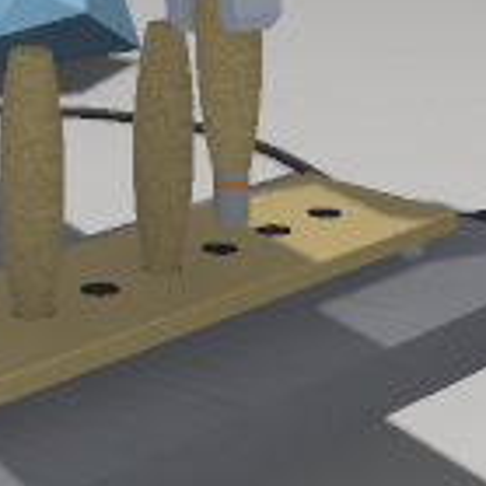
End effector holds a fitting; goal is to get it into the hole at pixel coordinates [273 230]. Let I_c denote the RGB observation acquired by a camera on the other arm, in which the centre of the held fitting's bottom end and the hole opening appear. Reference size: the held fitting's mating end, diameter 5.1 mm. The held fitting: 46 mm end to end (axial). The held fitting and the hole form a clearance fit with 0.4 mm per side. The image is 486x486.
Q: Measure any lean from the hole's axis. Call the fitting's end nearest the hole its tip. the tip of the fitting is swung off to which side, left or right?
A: right

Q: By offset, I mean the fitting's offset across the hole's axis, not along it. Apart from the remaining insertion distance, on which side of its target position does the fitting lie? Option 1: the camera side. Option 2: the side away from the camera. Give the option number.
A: 1

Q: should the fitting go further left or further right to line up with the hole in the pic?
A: further right
